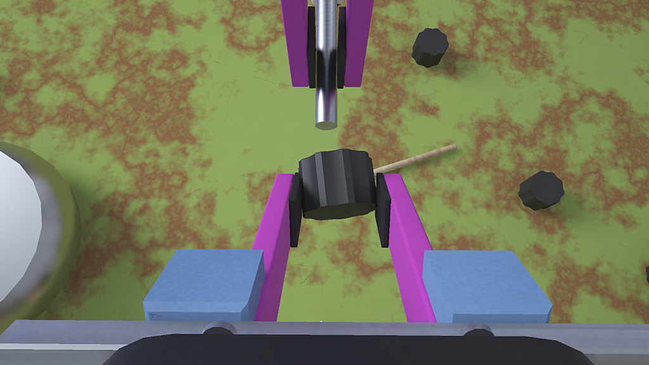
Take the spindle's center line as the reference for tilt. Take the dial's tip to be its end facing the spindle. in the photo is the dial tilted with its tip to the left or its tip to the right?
left
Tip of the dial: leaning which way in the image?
Left
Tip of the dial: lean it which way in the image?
Right
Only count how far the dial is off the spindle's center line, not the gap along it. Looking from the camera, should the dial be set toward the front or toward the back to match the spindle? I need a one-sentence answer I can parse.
It should be set toward the front.
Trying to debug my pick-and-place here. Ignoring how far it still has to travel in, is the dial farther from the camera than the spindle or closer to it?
Farther
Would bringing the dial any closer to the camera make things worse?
No
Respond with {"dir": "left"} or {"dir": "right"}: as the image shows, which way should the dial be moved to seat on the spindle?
{"dir": "left"}
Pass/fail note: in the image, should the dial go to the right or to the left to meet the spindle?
To the left
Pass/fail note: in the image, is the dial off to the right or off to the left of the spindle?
Off to the right
